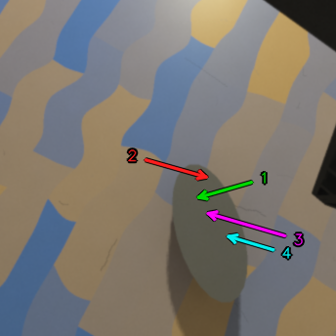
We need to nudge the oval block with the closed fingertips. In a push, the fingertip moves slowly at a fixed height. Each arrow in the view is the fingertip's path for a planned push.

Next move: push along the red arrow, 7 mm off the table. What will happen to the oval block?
It slides, and turns clockwise by about 25° (seen from above).
